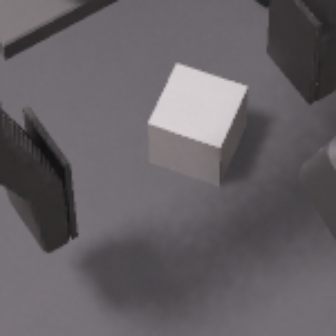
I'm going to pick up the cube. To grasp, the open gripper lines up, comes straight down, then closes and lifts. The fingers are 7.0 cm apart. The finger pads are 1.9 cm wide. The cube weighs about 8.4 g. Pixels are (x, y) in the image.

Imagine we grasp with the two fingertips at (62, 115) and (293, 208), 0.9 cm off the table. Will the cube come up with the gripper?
Yes
